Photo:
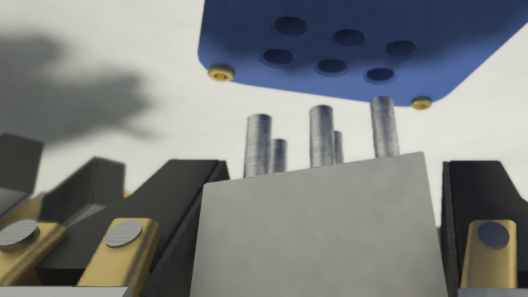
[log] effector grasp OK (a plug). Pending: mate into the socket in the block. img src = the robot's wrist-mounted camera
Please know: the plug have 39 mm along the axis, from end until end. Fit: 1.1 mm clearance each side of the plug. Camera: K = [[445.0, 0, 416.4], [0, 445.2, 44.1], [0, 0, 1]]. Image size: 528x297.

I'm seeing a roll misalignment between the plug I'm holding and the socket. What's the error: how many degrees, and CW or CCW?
27° CCW

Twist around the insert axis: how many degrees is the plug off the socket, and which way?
27°, counterclockwise

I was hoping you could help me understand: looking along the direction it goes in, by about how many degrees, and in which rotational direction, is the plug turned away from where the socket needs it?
27° counterclockwise

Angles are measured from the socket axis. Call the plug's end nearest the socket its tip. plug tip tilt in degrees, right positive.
-4

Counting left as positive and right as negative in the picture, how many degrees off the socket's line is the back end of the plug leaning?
-4°

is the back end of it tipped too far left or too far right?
right

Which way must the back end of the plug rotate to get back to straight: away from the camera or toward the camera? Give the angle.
Away from the camera, 2°

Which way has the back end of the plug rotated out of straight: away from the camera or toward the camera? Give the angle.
Toward the camera, 2°

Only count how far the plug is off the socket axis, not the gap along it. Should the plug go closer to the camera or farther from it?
Closer

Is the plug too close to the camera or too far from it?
Too far

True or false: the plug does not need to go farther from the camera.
True

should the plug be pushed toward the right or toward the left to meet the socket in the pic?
toward the right

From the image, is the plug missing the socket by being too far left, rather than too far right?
Yes

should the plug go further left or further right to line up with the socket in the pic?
further right
